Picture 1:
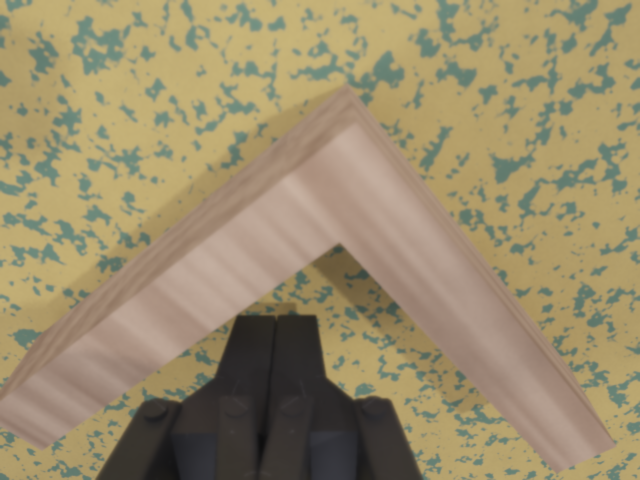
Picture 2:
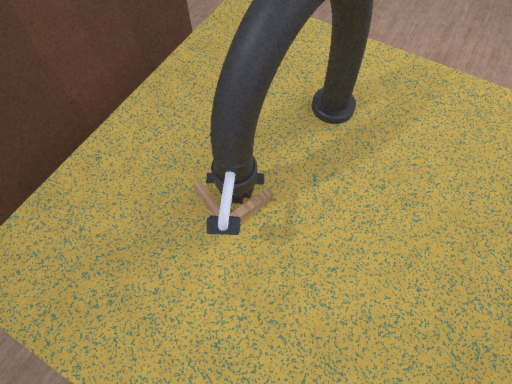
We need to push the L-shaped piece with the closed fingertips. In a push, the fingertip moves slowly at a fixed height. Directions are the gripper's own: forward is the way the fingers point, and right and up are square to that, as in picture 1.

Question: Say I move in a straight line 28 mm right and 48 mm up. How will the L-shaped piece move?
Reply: It slides along with almost no turn.

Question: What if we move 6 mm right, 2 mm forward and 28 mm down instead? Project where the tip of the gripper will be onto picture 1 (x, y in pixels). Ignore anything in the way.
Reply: (306, 416)
